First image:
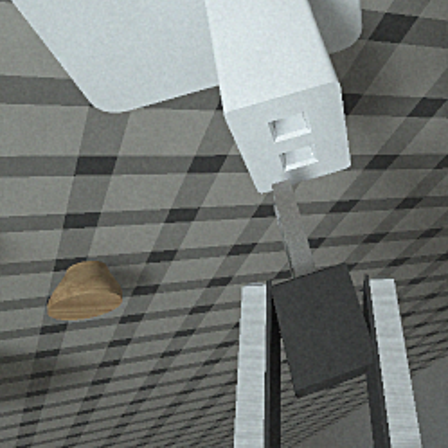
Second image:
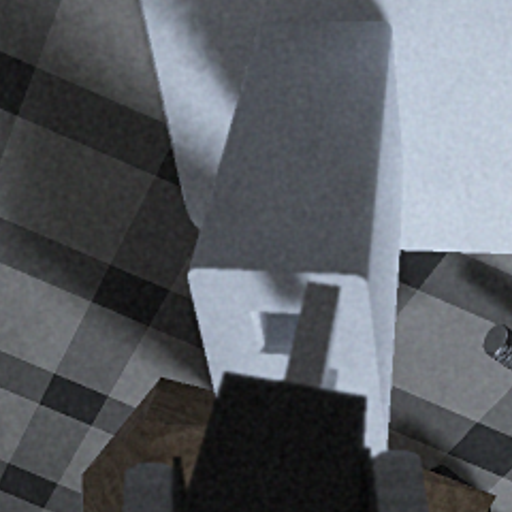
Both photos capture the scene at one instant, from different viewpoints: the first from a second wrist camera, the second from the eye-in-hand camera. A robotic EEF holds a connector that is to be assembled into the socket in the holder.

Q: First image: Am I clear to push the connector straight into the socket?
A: Not yet. Tilt the connector's back end 2 deg left and 7 deg towards the camera, pivoting on its leading end. Roll it 6 deg counterclockwise, as seen from its back end. Shift the connector 5.0 mm right and 11.1 mm towards the camera. Then push it straight in.

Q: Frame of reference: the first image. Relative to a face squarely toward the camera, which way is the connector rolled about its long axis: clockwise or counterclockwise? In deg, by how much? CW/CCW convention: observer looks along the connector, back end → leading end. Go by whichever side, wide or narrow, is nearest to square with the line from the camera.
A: 4 deg clockwise
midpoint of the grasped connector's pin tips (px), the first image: (281, 195)
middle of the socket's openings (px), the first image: (294, 143)
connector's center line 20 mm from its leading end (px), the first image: (311, 301)
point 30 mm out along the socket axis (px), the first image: (340, 309)
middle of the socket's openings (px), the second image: (291, 367)
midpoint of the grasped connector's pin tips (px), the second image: (322, 338)
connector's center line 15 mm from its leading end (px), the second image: (298, 453)
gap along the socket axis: 4.2 mm
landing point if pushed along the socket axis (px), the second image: (326, 307)
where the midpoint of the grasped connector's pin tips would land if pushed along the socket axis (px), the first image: (277, 176)

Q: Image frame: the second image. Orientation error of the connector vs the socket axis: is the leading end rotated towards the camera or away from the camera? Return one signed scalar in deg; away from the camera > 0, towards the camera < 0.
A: 6

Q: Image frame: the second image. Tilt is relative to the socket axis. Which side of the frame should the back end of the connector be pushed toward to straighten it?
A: Right

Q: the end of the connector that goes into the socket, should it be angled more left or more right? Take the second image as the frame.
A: left
